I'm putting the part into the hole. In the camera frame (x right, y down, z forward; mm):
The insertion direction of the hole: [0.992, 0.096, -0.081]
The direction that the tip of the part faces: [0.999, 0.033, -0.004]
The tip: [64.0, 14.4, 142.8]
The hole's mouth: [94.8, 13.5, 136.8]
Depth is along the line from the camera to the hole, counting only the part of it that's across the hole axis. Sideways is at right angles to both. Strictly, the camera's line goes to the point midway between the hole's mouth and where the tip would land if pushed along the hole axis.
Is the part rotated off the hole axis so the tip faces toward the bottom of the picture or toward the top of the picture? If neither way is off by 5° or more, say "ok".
ok
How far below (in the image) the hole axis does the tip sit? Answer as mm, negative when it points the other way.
3.7
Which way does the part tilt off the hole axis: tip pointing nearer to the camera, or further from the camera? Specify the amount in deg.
further, 4°
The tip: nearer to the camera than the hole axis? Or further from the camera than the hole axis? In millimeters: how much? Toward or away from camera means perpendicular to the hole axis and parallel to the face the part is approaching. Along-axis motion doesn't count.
further, 3.6 mm
